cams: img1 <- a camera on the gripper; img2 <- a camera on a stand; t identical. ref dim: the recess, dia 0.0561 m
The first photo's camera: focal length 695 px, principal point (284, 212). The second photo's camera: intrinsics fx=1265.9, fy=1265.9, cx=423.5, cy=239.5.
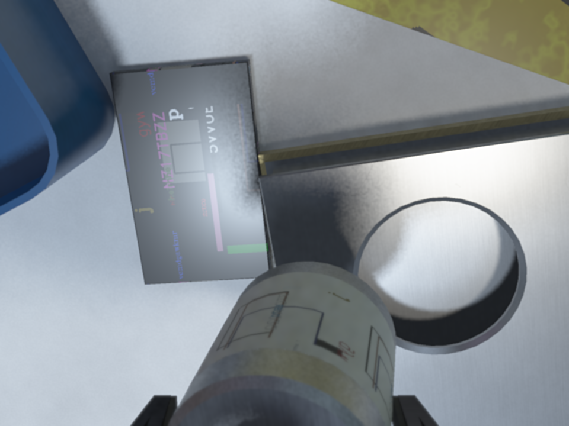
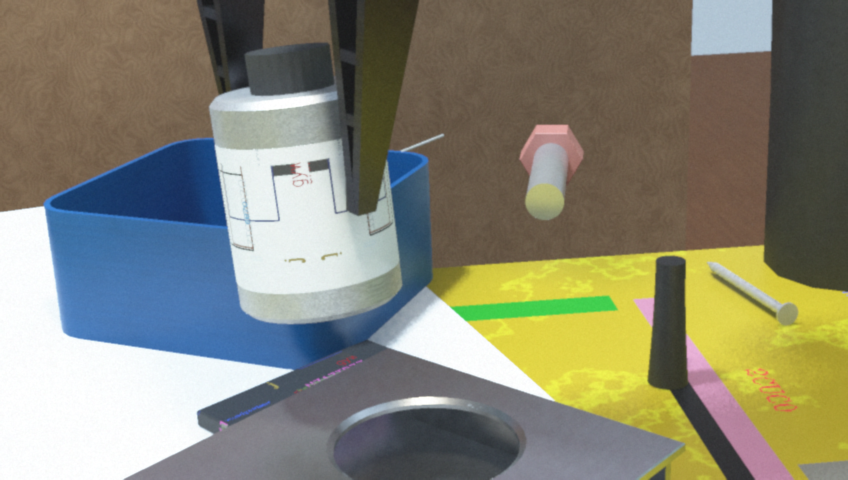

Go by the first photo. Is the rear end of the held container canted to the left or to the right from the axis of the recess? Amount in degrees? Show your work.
Leading end at (312, 335)
30 mm back along its center line: (296, 389)
If it were straight, that would be at (309, 389)
The difference has a component of 12.4 px to the left
At about 3.72 px/mm, that's 12.4 / 3.72 = 3.3 mm
Its rear end leans asin(3.3 / 30) = 6° that way, so its leading end points to the right
Answer: 6° left
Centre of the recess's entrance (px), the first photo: (438, 278)
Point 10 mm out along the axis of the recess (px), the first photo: (443, 290)
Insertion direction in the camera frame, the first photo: [0.07, -0.31, 0.95]
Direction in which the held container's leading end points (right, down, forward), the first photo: [0.18, -0.32, 0.93]
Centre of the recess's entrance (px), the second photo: (426, 441)
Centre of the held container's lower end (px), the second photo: (322, 299)
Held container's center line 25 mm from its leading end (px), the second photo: (311, 222)
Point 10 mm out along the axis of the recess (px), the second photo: (425, 411)
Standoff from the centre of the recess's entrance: 35.2 mm
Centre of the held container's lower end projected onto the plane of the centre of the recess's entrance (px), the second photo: (329, 400)
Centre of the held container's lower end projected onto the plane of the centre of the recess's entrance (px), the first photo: (315, 287)
